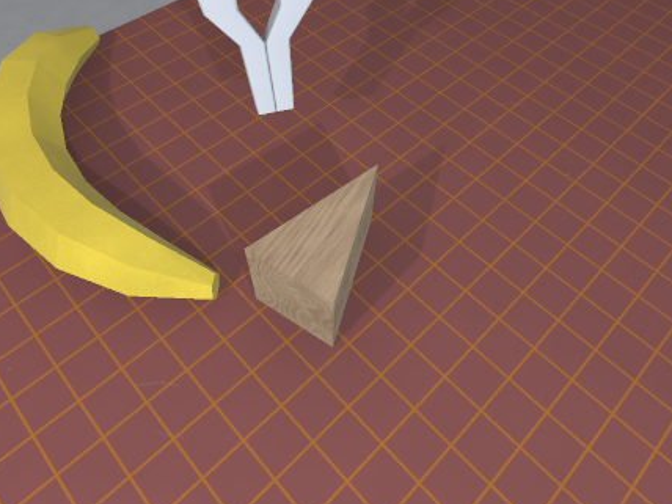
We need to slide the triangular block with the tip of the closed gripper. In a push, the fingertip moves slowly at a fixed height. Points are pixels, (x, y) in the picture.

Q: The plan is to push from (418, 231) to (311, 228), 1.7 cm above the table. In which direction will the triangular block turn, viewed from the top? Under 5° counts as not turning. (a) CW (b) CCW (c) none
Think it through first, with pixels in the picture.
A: In the picture, it goes mostly left.
The center of mass is at (321, 261).
The push's line passes above the center of mass.
Pushing left, above the center of mass, turns it counterclockwise.
Answer: b
